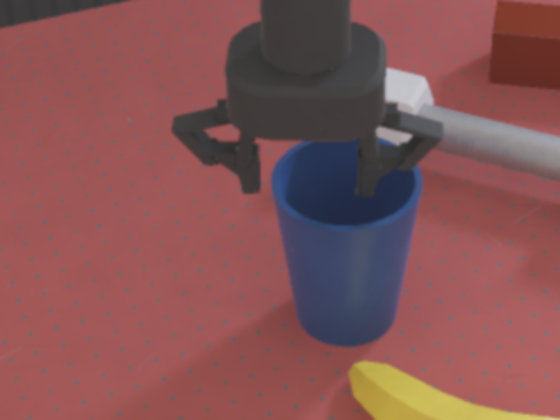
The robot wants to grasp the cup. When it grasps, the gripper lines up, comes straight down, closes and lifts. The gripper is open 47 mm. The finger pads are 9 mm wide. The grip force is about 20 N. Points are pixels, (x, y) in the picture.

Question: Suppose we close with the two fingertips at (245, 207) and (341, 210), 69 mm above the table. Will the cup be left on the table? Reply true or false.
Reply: false
